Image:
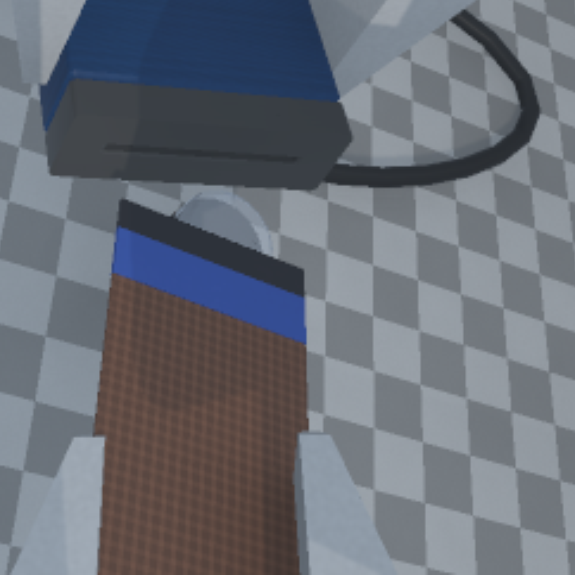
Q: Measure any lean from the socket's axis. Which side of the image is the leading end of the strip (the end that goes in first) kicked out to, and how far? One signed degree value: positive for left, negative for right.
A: -11.3°
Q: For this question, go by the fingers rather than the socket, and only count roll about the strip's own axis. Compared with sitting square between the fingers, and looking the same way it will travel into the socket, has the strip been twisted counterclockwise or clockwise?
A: clockwise
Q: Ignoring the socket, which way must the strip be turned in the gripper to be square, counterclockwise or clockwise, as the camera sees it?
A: It must be turned counterclockwise in the gripper.
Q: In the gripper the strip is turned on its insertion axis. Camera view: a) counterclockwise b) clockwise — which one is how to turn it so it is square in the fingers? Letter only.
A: a
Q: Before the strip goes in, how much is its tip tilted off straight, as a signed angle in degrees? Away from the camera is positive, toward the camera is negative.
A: +9.8°
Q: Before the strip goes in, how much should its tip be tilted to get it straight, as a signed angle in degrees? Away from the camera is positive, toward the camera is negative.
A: -9.8°
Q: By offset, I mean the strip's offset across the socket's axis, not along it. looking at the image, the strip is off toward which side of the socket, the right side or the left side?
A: the left side
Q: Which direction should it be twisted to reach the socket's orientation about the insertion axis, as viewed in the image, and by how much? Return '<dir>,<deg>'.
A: counterclockwise,9.3
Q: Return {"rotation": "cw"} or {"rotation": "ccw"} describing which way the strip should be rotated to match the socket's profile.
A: {"rotation": "ccw"}
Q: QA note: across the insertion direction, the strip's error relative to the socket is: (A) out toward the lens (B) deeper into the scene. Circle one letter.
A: B
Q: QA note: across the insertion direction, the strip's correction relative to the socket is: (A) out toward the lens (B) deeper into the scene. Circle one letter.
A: A
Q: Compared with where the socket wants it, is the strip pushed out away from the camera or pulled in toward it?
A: Pushed out
